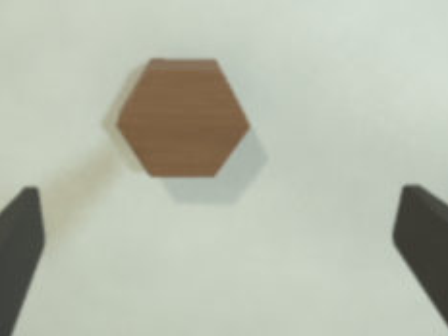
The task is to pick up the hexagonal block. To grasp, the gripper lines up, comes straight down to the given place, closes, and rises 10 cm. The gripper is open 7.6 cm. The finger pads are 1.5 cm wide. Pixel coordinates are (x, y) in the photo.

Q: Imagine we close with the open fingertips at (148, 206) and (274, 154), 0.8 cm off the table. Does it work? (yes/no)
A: no
